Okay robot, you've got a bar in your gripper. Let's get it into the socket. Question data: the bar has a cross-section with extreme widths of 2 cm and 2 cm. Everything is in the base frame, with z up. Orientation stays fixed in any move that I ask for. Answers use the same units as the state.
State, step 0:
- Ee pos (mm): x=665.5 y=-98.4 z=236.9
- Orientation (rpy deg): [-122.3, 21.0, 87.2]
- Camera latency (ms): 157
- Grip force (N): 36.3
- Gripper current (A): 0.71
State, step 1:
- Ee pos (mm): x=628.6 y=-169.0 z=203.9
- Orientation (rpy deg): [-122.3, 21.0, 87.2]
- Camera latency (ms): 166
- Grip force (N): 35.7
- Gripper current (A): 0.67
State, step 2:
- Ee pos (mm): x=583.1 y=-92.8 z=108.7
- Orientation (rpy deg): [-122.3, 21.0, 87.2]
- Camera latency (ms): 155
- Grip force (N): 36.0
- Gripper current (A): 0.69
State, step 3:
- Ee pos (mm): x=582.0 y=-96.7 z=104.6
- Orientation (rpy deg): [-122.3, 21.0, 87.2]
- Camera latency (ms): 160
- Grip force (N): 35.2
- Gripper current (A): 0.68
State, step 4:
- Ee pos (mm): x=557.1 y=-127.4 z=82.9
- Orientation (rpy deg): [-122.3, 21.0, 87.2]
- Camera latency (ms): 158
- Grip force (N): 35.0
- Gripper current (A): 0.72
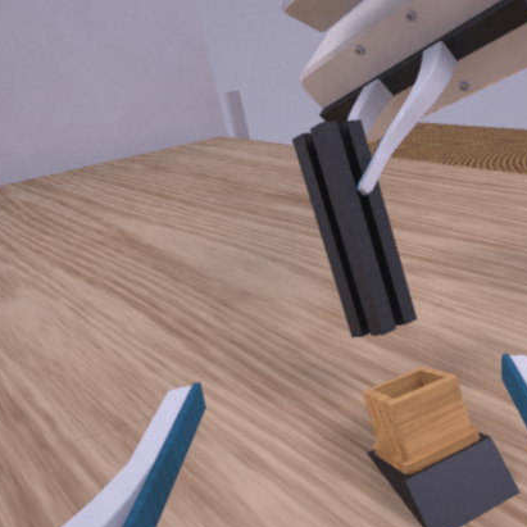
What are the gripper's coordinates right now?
x=557.1 y=-127.4 z=82.9
